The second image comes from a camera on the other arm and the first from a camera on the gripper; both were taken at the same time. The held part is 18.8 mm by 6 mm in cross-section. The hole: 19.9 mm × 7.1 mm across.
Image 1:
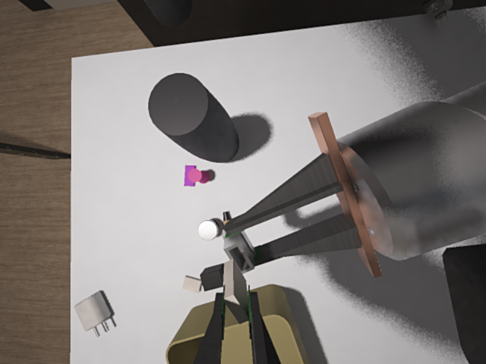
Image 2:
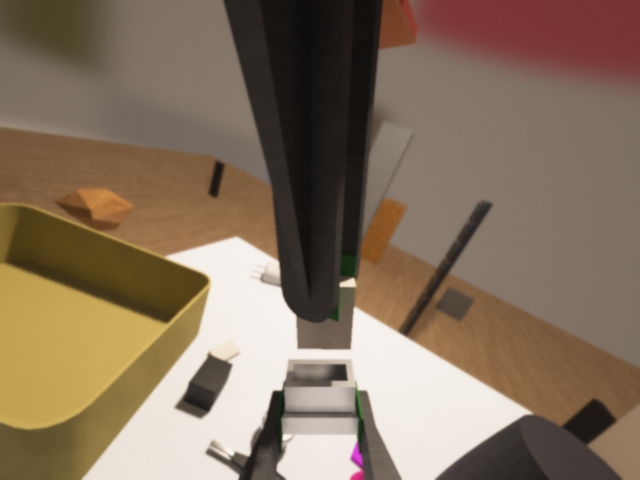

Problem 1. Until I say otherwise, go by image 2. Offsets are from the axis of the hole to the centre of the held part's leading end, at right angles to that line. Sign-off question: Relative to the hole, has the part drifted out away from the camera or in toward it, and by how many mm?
Out away from the camera, 2.3 mm
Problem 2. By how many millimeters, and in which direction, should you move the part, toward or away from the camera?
2.3 mm toward the camera
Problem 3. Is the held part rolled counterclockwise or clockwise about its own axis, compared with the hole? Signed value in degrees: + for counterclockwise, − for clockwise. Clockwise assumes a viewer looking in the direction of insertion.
-1
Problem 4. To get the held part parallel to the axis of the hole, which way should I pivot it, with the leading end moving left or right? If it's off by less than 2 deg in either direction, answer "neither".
neither
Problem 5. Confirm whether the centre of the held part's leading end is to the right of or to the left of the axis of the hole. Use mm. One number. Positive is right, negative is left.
1.4
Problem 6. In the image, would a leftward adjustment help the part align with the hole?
Yes
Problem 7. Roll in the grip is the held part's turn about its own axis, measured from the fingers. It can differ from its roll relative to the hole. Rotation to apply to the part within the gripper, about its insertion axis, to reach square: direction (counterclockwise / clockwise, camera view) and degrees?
clockwise, 27°
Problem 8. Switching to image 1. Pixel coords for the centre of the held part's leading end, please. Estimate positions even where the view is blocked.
(235, 271)
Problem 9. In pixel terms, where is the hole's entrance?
(239, 259)
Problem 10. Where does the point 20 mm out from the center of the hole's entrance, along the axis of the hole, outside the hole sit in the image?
(240, 282)
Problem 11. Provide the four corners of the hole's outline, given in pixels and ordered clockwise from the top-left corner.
(228, 250), (237, 246), (250, 267), (241, 271)
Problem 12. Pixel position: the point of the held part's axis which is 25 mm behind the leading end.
(236, 308)
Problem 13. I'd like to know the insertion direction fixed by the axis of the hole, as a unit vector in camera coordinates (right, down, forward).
[-0.03, -0.30, 0.95]
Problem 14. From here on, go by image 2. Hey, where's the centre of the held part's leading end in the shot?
(324, 343)
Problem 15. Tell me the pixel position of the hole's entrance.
(319, 372)
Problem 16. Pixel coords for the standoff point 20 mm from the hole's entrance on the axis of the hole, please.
(320, 328)
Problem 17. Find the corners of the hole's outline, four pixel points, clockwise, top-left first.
(293, 364), (346, 364), (348, 380), (291, 380)
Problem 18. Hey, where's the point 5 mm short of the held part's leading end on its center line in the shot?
(324, 332)
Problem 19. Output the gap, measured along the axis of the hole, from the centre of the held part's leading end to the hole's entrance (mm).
11.4 mm
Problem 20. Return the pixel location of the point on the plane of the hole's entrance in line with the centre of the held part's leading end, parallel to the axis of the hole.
(323, 366)
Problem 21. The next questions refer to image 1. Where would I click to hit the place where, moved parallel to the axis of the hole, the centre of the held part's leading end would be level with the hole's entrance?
(235, 259)
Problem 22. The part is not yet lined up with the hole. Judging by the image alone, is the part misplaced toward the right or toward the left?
Toward the left
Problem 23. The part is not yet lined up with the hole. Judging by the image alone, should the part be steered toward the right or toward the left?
Toward the right
